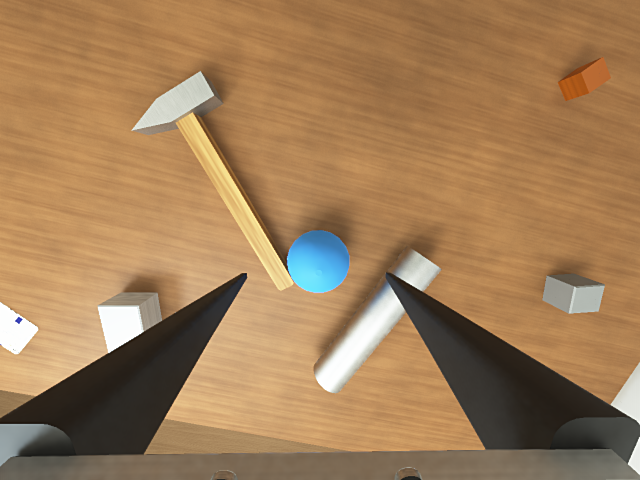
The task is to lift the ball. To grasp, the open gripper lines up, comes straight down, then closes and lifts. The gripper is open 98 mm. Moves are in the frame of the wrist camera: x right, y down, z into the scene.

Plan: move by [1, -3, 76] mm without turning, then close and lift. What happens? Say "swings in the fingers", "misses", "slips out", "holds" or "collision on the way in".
holds

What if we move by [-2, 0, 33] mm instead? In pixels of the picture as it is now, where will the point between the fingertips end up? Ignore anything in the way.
[315, 269]

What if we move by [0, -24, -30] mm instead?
[315, 241]

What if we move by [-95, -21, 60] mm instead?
[219, 244]

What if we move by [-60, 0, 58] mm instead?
[255, 266]

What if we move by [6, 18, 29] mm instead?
[324, 291]

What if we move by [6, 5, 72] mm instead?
[323, 269]

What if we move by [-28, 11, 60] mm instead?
[288, 276]
